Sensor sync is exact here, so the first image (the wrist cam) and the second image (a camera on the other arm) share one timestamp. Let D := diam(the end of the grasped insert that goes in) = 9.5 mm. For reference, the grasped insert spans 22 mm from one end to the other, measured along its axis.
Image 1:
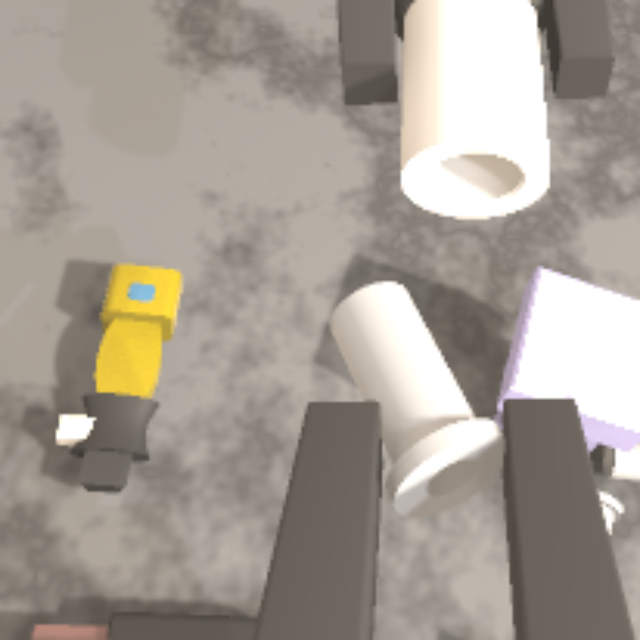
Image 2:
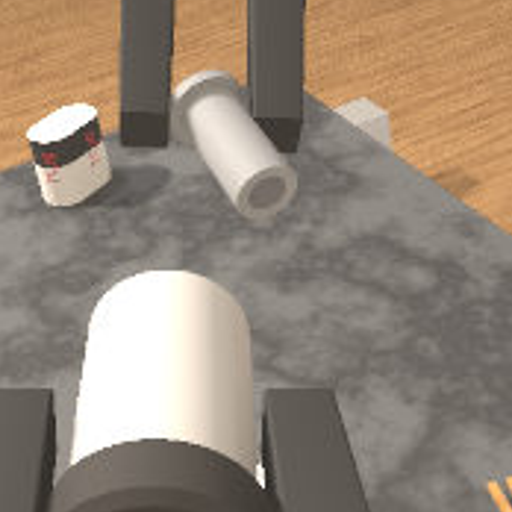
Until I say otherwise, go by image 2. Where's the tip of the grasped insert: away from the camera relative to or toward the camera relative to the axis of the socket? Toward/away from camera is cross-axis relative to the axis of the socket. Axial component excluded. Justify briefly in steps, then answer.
Image 2: tip at (267, 193), socket at (169, 336)
Image 1: tip at (369, 311), socket at (475, 180)
Let g be the gap along the axis, d the offset away from image 2's camera, and s the offset to the right in image 2
s ≈ 13.3 mm
In image 2 it looks 19.9 mm out along the axis: 0.64 g - 0.76 d + 0.06 s = 19.9
In image 1 it looks 14.4 mm out along the axis: 0.85 g + 0.53 d - 0.06 s = 14.4
Solving: g = 22.0 mm, d = -6.6 mm
Answer: toward
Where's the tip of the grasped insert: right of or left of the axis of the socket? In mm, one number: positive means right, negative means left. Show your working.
Tip at (267, 193), socket at (169, 336)
Gap along the axis ≈ 21.9 mm
Pushed straight in, it lands at (277, 292)
Its miss has a component of 109.0 px right
Scale that way ≈ 8.22 px/mm
Offset = 109.0 / 8.22 = 13.3 mm
Answer: 13.3
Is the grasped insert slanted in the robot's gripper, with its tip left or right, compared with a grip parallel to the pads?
right
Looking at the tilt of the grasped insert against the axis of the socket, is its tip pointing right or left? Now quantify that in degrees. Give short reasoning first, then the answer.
Tip at (267, 193)
20 mm back along its center line: (208, 111)
If it were straight, that would be at (260, 124)
The difference has a component of 52.1 px left
At about 6.4 px/mm, that's 52.1 / 6.4 = 8.1 mm
Its rear end leans asin(8.1 / 20) = 24° that way, so its tip points right
Answer: right, 24 deg
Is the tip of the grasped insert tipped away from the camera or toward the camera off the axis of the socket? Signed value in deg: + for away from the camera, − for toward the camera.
12
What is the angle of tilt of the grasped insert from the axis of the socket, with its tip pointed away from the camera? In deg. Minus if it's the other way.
12
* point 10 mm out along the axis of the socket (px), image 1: (477, 247)
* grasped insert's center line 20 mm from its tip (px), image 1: (444, 461)
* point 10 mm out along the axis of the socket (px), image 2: (171, 285)
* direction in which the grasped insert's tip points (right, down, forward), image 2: [0.38, 0.51, -0.78]
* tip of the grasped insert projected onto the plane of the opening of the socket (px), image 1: (375, 150)
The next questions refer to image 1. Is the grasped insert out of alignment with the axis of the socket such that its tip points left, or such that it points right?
left
